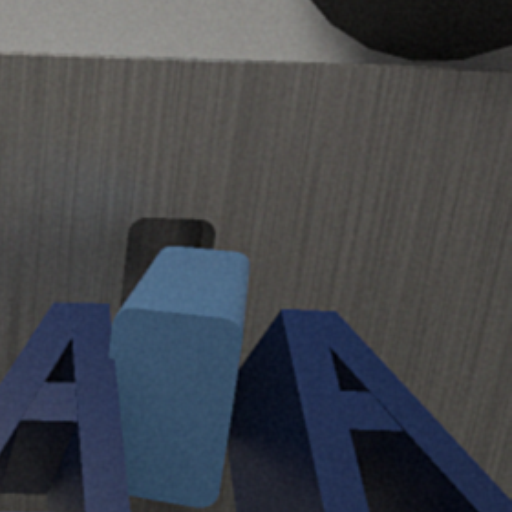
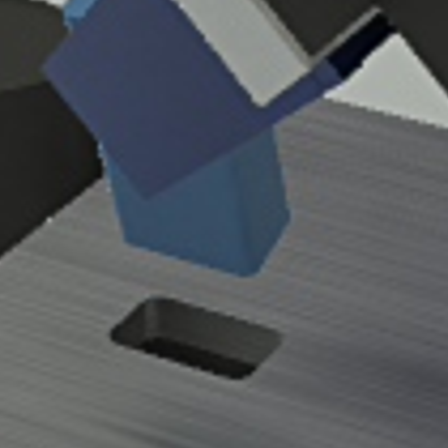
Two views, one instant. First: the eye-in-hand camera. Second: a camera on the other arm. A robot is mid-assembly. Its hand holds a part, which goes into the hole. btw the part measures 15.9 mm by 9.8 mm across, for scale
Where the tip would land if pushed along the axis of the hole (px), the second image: (203, 339)
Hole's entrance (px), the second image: (196, 336)
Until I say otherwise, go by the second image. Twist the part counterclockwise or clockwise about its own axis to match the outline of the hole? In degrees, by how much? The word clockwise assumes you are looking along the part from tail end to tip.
0°
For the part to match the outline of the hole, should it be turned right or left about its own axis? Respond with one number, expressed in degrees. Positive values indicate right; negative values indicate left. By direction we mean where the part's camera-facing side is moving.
0
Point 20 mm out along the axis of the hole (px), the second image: (200, 168)
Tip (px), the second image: (205, 226)
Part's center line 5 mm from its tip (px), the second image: (198, 193)
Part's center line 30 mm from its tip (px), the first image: (168, 401)
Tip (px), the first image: (195, 319)
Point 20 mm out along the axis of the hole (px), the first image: (215, 326)
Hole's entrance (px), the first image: (165, 285)
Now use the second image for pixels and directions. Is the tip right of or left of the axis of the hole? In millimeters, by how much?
Right, 1 mm
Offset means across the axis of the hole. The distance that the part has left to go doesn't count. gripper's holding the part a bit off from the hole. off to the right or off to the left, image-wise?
to the right
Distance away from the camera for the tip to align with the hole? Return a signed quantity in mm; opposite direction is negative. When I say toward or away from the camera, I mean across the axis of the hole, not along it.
1
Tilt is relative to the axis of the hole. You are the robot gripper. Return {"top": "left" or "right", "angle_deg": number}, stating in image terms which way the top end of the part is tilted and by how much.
{"top": "left", "angle_deg": 9}
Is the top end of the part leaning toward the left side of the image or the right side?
Left side
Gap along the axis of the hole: 14 mm
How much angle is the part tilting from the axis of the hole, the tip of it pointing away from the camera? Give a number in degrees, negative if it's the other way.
18
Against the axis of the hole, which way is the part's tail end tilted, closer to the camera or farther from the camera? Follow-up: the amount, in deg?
Closer, 18°
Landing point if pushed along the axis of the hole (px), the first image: (163, 292)
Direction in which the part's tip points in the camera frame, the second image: [0.12, 0.73, 0.67]
